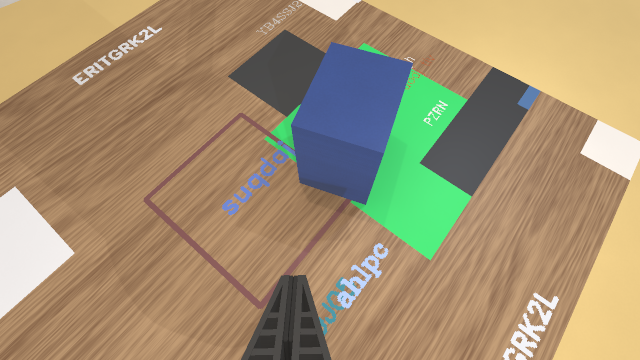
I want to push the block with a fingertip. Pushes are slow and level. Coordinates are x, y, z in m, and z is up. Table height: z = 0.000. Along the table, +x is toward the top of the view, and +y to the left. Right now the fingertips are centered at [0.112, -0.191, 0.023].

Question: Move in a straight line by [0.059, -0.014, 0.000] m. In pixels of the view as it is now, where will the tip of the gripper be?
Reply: [328, 153]

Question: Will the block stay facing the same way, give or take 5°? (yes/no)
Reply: no

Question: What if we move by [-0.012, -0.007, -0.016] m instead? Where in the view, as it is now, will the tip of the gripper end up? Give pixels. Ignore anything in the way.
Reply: [312, 326]

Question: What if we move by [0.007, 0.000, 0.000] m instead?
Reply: [296, 270]

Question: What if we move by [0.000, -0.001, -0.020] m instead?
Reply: [299, 295]
